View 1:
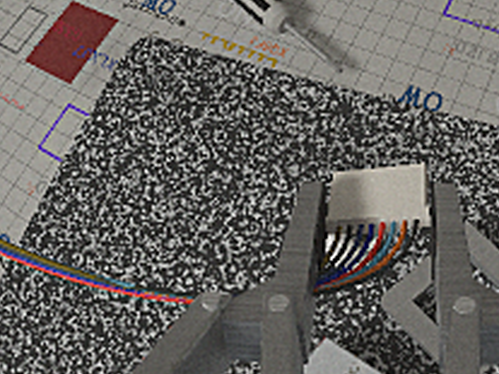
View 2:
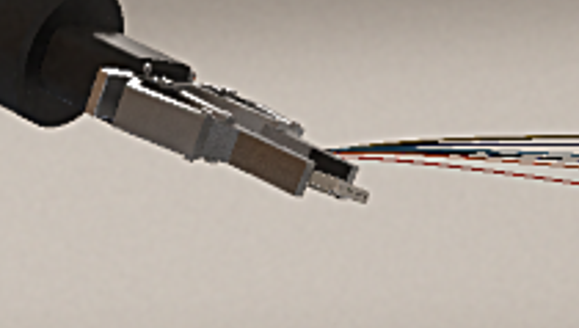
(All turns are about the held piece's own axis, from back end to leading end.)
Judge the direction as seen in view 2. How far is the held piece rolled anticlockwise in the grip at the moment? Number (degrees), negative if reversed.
-9

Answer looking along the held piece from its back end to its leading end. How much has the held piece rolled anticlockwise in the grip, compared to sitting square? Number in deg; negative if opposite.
9

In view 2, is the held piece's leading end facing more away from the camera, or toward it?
Toward

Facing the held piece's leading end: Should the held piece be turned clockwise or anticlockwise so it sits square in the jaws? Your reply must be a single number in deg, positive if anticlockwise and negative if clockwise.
9
